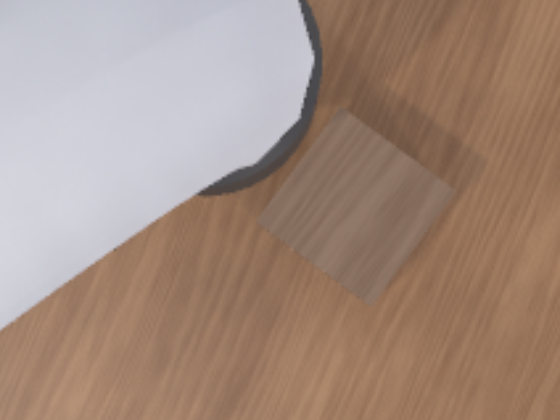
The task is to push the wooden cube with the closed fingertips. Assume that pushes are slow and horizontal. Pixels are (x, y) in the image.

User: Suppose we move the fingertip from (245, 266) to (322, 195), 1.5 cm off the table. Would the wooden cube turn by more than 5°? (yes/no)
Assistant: yes
